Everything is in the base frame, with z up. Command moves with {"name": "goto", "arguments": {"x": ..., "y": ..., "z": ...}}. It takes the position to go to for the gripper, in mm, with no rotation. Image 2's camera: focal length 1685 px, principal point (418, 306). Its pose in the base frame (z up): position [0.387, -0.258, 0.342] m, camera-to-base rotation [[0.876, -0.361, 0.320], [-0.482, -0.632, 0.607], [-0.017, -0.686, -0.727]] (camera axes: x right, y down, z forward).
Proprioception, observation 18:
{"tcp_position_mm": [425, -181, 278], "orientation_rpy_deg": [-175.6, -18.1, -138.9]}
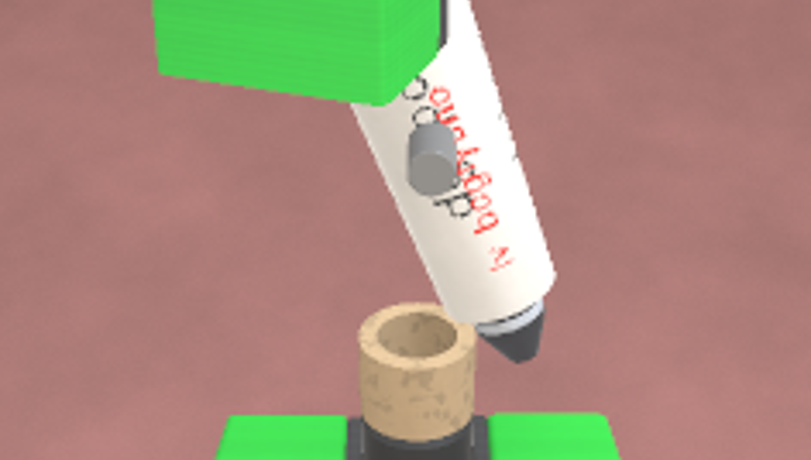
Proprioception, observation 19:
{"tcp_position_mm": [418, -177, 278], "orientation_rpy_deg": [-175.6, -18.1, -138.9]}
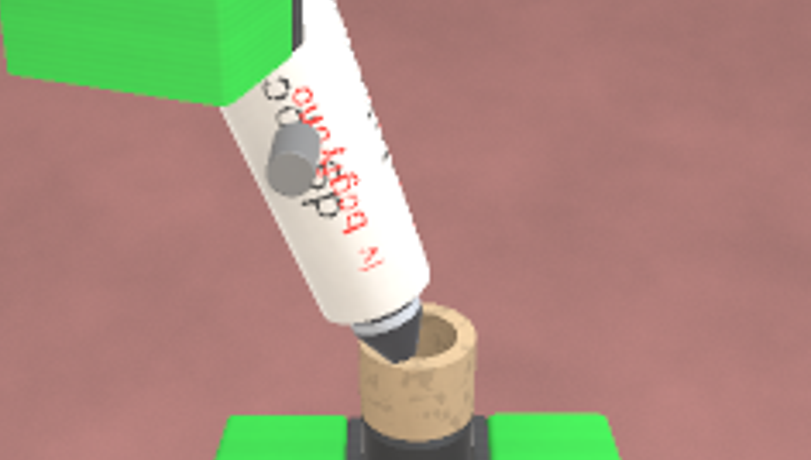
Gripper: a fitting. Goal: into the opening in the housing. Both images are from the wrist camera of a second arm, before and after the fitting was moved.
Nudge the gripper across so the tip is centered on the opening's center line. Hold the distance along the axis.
{"name": "goto", "arguments": {"x": 420, "y": -175, "z": 277}}
